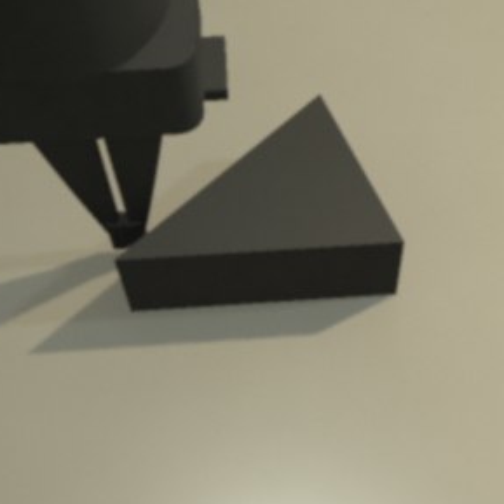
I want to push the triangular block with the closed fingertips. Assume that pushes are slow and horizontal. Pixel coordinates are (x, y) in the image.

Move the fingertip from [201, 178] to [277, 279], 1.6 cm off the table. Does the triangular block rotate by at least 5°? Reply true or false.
true
